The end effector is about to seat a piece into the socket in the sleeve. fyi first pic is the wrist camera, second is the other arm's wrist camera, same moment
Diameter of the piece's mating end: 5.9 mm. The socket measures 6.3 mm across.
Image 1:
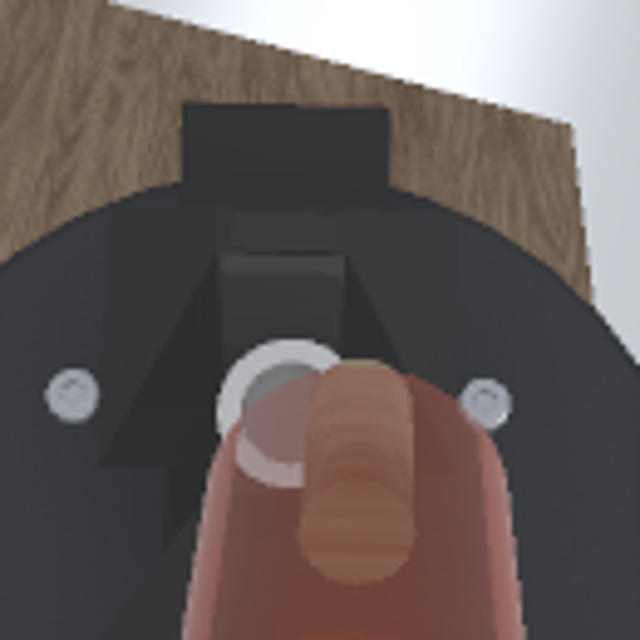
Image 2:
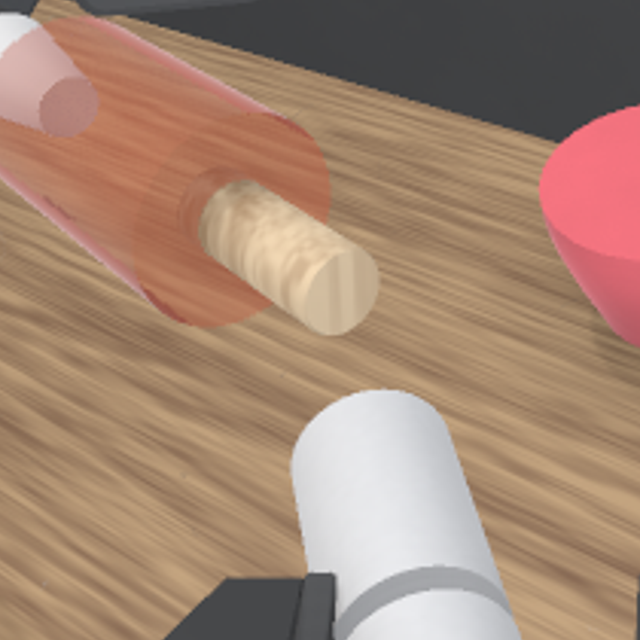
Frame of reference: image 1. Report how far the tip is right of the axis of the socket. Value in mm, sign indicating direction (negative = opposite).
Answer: 3.9
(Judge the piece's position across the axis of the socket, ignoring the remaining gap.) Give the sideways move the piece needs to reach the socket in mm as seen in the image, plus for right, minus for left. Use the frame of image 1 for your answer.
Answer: -3.9 mm
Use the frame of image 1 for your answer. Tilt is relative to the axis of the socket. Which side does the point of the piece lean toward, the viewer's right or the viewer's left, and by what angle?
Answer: The viewer's right, 2°
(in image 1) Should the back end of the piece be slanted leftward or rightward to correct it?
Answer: It should be slanted rightward.
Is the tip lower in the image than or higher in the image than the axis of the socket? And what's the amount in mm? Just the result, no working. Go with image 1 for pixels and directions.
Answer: 0.1 mm higher
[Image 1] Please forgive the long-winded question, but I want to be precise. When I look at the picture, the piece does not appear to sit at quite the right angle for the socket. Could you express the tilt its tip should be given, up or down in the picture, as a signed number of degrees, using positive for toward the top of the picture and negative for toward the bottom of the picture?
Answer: -26°
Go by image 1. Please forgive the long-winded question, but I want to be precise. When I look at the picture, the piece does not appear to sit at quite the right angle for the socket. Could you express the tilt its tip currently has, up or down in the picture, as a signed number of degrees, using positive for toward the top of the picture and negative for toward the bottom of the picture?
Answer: +26°
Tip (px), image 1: (360, 403)
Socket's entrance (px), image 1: (291, 413)
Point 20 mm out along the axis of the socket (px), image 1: (292, 399)
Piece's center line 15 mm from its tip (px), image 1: (357, 522)
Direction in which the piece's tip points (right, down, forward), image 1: [0.00, -0.32, 0.95]
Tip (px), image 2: (343, 293)
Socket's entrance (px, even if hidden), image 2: (372, 459)
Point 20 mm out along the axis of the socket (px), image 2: (324, 277)
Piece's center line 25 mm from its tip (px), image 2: (155, 165)
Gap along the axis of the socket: 11.4 mm
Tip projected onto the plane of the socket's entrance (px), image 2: (373, 400)
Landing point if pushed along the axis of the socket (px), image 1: (354, 411)
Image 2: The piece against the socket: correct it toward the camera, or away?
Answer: away
